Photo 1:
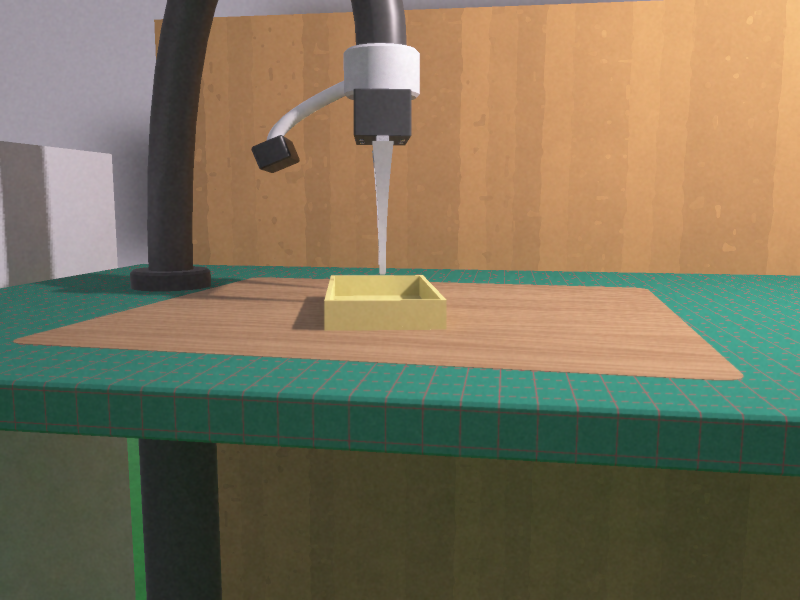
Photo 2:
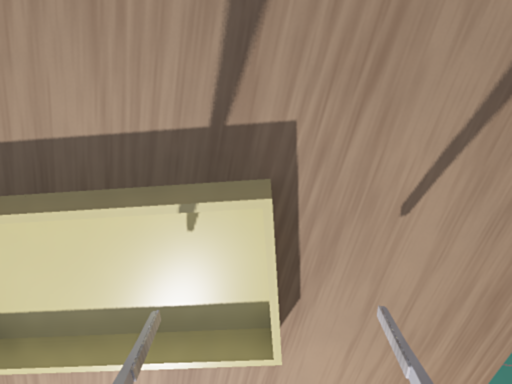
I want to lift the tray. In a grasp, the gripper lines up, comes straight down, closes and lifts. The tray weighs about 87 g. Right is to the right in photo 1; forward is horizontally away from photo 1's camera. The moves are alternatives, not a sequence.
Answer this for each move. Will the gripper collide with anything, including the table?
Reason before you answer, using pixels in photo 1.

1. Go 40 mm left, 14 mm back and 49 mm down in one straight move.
Path of the gripper's tip: (381, 269) to (342, 318)
Height above the table: 31 mm to -19 mm
After 37 mm, a finger hits the tray at (361, 303).
Answer: Yes

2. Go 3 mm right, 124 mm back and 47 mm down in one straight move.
Path of the gripper's tip: (381, 269) to (381, 337)
Height above the table: 31 mm to -17 mm
After 48 mm, a finger hits the tray at (383, 275).
Answer: Yes

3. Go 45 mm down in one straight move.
Path of the gripper's tip: (381, 269) to (381, 312)
Height above the table: 31 mm to -15 mm
After 28 mm, a finger hits the tray at (385, 302).
Answer: Yes
